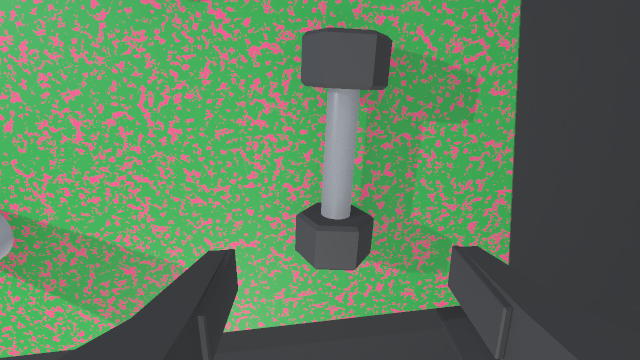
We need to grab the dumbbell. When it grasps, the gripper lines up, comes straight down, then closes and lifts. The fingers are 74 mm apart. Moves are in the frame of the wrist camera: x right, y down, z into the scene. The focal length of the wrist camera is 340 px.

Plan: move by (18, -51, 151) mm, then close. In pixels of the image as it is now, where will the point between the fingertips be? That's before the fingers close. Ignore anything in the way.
(353, 153)

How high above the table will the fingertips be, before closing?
25 mm

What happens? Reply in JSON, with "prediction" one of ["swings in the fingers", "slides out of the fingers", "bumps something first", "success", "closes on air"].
{"prediction": "success"}
